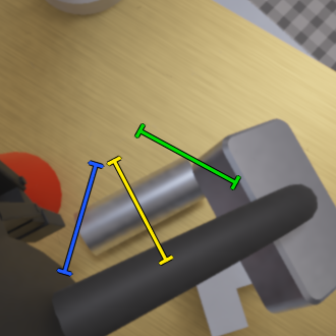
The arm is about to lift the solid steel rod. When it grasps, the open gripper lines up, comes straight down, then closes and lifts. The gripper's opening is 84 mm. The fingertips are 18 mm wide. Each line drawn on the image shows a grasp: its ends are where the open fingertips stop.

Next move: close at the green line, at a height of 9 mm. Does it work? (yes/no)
no
